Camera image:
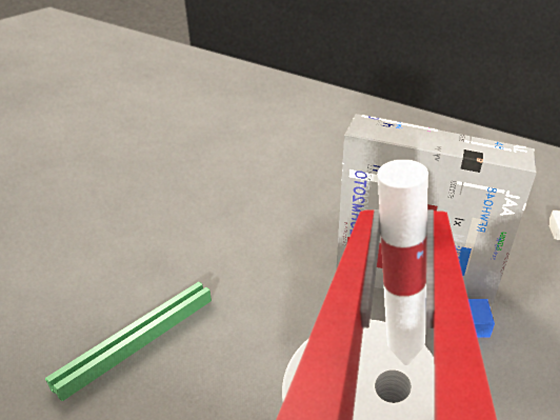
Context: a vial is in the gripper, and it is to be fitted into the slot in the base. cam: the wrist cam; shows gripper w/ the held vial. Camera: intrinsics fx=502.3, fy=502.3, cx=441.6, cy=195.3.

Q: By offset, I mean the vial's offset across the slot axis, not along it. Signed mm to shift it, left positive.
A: 3 mm

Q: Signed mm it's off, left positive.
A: -3 mm

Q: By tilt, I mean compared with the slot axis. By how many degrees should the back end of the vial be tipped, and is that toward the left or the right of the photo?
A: 7.8°, toward the right.

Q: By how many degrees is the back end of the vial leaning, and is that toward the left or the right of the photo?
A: 7.8°, toward the left.

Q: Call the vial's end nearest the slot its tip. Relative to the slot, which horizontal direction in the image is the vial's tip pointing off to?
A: Right
